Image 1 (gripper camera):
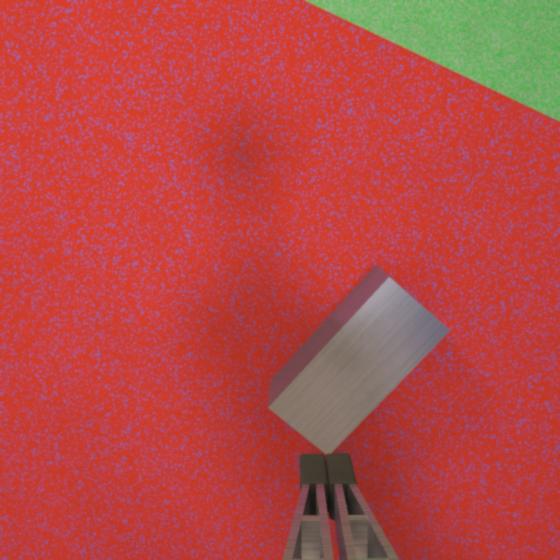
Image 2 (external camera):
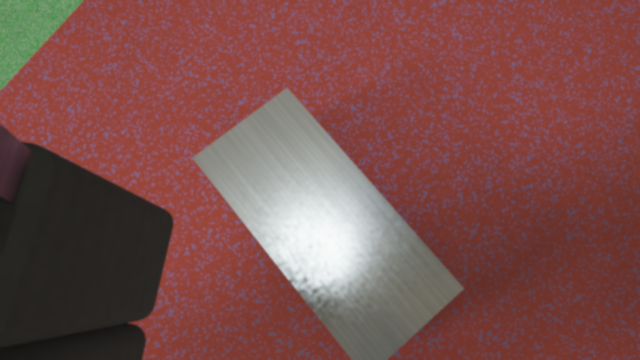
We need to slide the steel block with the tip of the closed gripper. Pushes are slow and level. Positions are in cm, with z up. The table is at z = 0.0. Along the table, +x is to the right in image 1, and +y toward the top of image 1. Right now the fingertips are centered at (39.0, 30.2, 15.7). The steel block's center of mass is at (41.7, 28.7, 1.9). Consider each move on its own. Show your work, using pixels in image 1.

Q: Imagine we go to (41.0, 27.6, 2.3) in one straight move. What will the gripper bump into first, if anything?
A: Path of the gripper's tip: (324, 470) to (340, 376)
Height above the table: 15.7 cm to 2.3 cm
After 12.2 cm, a finger hits the steel block at (341, 391).
Answer: The steel block

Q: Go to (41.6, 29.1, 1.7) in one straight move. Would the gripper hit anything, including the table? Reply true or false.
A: Path of the gripper's tip: (324, 470) to (351, 348)
Height above the table: 15.7 cm to 1.7 cm
After 12.1 cm, a finger hits the steel block at (350, 368).
Answer: true

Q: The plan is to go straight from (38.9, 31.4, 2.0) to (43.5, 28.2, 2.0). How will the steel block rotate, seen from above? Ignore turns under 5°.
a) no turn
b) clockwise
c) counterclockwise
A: Center of mass: (352, 357)
Path: (304, 311) to (384, 365)
Looking along the push, its line passes 0.7 cm left of the center of mass.
Pushing on the left turns it clockwise.
Answer: b

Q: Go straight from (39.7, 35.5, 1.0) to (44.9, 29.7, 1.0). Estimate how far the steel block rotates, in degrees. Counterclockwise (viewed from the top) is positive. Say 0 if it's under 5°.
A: Center of mass: (352, 357)
Path: (319, 236) to (406, 335)
Looking along the push, its line passes 3.1 cm left of the center of mass.
Pushing on the left turns it clockwise.
Answer: -43

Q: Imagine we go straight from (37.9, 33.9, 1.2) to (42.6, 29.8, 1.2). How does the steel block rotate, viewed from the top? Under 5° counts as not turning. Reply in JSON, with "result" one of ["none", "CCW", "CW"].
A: Center of mass: (352, 357)
Path: (286, 265) to (367, 334)
Looking along the push, its line passes 1.5 cm left of the center of mass.
Pushing on the left turns it clockwise.
Answer: {"result": "CW"}

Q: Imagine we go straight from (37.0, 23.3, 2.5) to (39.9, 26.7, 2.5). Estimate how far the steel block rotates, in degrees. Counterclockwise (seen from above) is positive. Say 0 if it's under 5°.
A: Center of mass: (352, 357)
Path: (271, 447) to (322, 393)
The line of the push goes through the center of mass.
That leaves almost no lever to turn it.
Answer: 0

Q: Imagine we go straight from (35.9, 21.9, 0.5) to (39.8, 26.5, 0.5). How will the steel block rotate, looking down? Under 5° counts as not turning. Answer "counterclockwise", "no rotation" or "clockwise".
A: Center of mass: (352, 357)
Path: (254, 450) to (318, 382)
The line of the push goes through the center of mass.
That leaves almost no lever to turn it.
Answer: no rotation

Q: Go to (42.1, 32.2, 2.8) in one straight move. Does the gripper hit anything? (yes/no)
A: Path of the gripper's tip: (324, 470) to (363, 301)
Height above the table: 15.7 cm to 2.8 cm
After 12.4 cm, a finger hits the steel block at (363, 319).
Answer: yes
